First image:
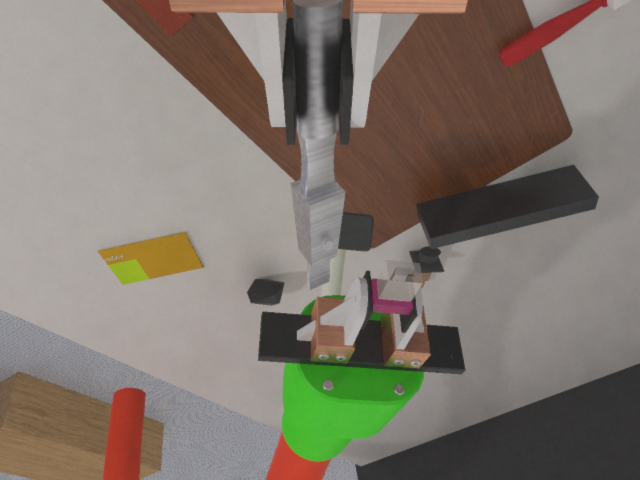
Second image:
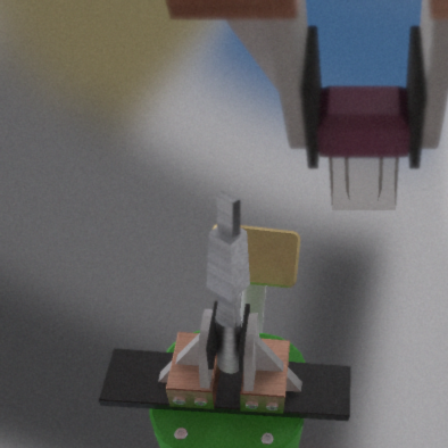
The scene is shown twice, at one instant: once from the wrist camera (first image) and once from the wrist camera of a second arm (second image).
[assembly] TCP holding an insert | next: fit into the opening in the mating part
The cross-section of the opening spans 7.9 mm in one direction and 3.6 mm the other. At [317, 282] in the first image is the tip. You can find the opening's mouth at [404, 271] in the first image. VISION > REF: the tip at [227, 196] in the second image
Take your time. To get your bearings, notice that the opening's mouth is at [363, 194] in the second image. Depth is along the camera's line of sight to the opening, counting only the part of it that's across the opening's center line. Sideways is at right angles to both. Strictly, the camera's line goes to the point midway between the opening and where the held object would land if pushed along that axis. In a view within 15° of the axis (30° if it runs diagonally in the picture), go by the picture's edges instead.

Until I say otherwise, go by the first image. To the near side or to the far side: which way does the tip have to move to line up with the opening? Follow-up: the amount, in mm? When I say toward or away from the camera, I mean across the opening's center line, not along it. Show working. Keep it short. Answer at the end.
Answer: The first image: tip at [317, 282], opening at [404, 271]
The second image: tip at [227, 196], opening at [363, 194]
Let g be the gap along the axis, d the offset away from the first image's camera, and s the offset to the right in the first image
s ≈ -24.6 mm
In the first image it looks -15.7 mm out along the axis: 0.61 g + 0.79 d + 0.08 s = -15.7
In the second image it looks -38.0 mm across the axis (right is positive): 0.41 d + 0.91 s = -38.0
Solving: g = 26.8 mm, d = -38.1 mm
Answer: Far side, 38.1 mm
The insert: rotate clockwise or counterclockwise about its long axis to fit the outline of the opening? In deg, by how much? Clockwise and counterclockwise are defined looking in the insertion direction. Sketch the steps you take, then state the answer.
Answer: Across its tip, its midline runs from [307, 287] to [327, 278]
Matched to the opening, that would run from [306, 283] to [328, 282]
So it's rolled about 30° counterclockwise
Answer: Clockwise, 30°
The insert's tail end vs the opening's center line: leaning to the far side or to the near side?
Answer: Far side
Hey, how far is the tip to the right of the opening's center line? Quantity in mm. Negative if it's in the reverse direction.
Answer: -24.6
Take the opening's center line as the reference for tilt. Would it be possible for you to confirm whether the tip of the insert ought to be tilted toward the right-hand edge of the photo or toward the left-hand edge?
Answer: It ought to be tilted toward the left-hand edge.
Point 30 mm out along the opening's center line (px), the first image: [431, 223]
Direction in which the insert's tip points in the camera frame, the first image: [-0.01, 0.69, 0.72]
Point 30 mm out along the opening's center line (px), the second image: [363, 276]
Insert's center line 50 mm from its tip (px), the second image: [228, 311]
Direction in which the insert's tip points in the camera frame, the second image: [0.16, -0.69, -0.71]
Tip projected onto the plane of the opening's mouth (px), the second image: [206, 119]
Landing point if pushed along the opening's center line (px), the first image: [304, 323]
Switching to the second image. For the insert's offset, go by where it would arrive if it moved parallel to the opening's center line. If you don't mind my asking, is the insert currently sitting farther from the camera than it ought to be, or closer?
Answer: farther
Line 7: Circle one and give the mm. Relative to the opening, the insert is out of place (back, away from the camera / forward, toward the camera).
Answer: Back, away from the camera, 31.6 mm
